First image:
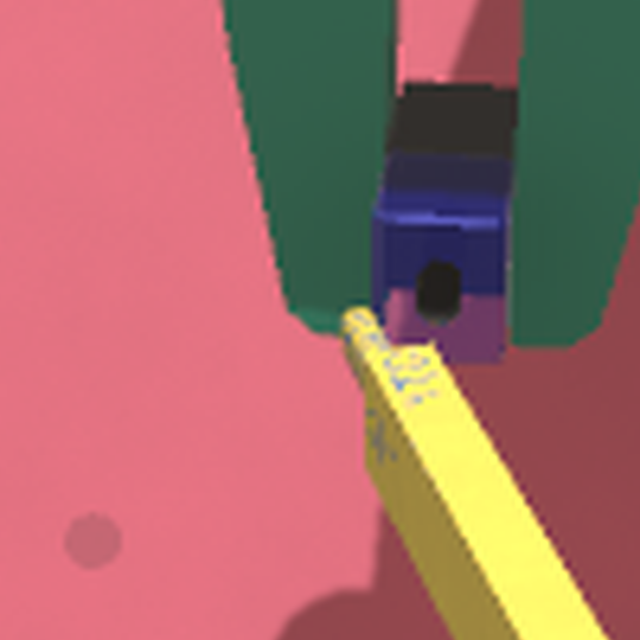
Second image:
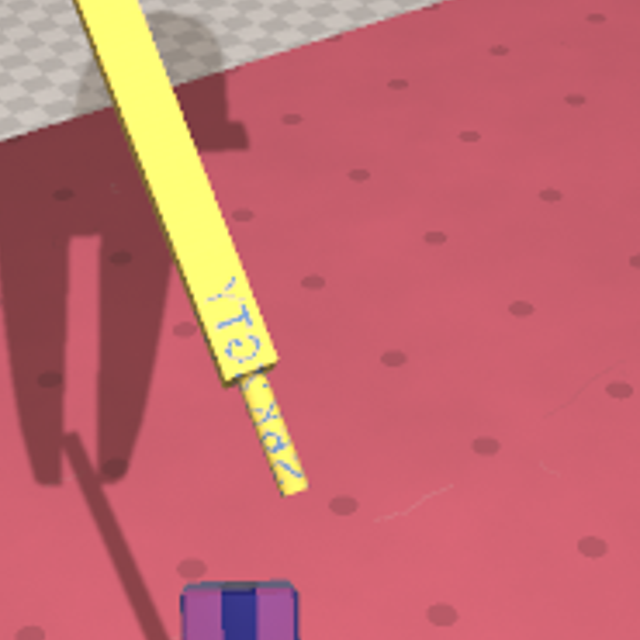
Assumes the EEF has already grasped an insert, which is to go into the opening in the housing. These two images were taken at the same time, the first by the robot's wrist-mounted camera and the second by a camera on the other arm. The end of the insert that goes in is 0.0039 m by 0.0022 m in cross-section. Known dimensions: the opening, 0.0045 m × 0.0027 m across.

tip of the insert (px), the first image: (358, 335)
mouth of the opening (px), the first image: (438, 293)
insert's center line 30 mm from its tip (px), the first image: (495, 583)
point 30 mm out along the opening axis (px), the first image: (402, 522)
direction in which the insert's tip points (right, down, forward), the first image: [-0.33, -0.52, 0.79]
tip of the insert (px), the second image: (295, 492)
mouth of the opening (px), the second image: (238, 585)
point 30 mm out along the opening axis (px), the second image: (227, 196)
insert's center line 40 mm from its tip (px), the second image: (109, 14)
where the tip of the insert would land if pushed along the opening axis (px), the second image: (298, 583)
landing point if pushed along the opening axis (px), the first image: (368, 287)
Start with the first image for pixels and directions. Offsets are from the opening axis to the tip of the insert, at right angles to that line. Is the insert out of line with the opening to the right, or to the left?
left
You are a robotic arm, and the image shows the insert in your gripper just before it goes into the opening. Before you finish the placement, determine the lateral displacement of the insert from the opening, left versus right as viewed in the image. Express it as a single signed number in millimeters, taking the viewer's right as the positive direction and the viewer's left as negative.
-4.5 mm
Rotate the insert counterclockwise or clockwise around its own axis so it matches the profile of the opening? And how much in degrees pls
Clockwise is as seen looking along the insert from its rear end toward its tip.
Hard to tell from this view: probably between 8° clockwise and 20° counterclockwise. I'd look again from closer, or from another side.
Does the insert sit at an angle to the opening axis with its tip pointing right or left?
left
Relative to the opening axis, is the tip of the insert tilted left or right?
left
